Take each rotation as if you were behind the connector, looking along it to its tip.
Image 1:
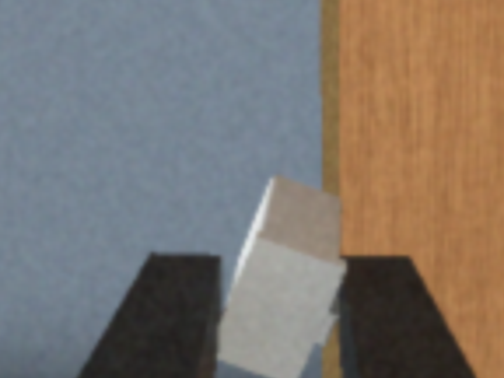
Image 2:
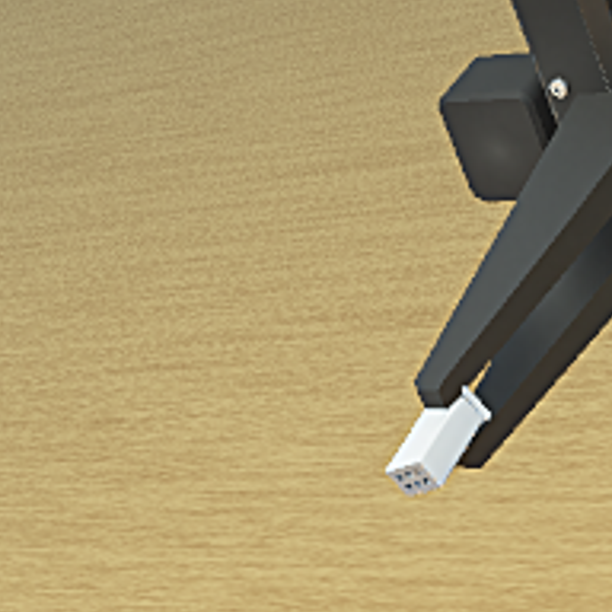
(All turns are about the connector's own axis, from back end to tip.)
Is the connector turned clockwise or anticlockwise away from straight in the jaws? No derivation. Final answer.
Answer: Clockwise
